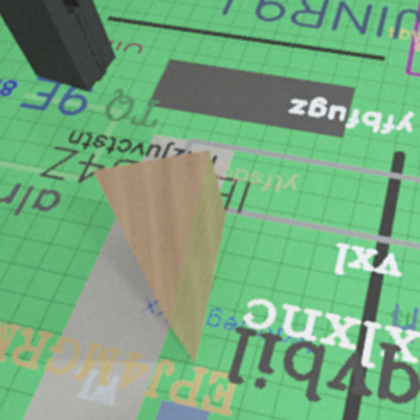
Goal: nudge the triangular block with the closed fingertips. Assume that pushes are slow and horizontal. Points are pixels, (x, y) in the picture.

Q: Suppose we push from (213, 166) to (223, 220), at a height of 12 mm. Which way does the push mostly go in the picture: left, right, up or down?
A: down

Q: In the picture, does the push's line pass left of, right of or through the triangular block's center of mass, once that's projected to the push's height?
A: Right of it

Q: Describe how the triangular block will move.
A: It slides, and turns clockwise by about 35° (seen from above).
